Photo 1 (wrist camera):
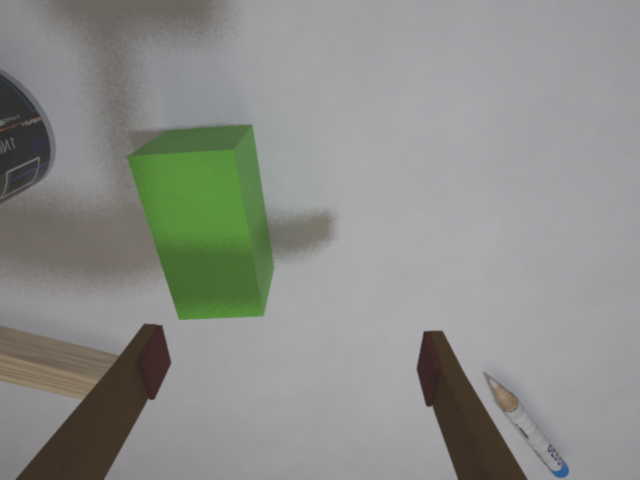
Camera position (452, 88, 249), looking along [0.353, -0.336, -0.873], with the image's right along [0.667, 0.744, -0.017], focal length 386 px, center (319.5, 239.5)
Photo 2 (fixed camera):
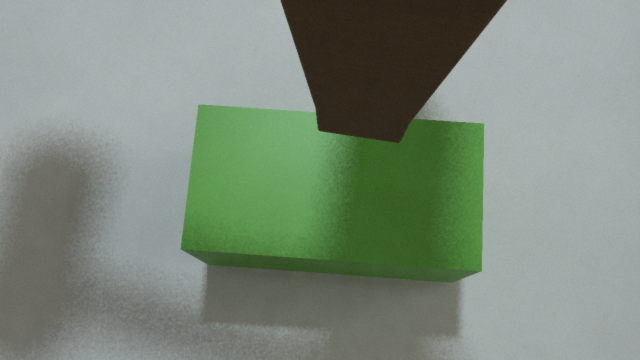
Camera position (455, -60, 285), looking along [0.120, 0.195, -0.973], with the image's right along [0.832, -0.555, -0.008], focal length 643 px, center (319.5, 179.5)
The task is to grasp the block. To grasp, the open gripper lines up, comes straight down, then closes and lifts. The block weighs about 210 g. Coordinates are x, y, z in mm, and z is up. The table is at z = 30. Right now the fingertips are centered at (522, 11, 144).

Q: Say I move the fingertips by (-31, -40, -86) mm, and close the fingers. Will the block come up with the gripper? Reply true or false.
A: true

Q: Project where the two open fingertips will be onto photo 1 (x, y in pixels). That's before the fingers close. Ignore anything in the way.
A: (135, 238) and (298, 241)

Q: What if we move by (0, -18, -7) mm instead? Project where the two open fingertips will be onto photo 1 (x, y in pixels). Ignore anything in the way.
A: (146, 353) and (378, 359)

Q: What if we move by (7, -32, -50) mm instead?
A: (175, 311) and (355, 315)

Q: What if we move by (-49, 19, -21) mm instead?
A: (110, 196) and (372, 201)
